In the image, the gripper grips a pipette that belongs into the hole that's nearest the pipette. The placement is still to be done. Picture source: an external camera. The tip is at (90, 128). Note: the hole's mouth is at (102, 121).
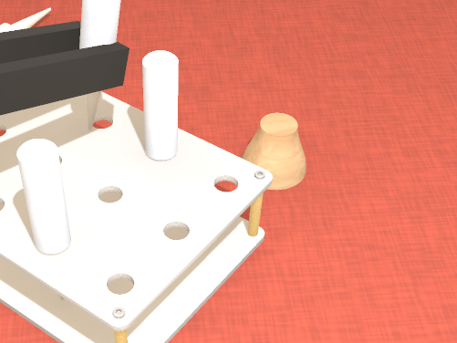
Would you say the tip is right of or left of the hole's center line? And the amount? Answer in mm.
Left, 6.1 mm
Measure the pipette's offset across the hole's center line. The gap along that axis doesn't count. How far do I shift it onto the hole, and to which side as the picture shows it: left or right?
6.1 mm to the right
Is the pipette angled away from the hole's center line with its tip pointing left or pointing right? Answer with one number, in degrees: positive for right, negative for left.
-8
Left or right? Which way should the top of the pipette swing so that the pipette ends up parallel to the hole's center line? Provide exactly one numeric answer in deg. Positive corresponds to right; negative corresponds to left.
-8
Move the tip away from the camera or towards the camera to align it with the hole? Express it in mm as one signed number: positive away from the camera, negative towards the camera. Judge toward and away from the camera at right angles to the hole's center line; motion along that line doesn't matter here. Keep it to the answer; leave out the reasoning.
5.1
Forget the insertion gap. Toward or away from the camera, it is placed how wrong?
Too much toward the camera
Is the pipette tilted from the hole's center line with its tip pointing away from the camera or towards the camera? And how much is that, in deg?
Away, 10 deg
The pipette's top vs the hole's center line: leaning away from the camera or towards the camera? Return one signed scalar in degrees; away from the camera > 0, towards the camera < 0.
-10
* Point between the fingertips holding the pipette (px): (100, 52)
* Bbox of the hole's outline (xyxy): [90, 114, 113, 128]
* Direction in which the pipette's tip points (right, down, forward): [-0.14, 0.53, 0.84]
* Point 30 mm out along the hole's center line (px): (97, 68)
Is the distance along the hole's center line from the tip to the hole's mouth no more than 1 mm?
Yes
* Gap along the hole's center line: 0.4 mm
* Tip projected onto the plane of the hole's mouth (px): (90, 129)
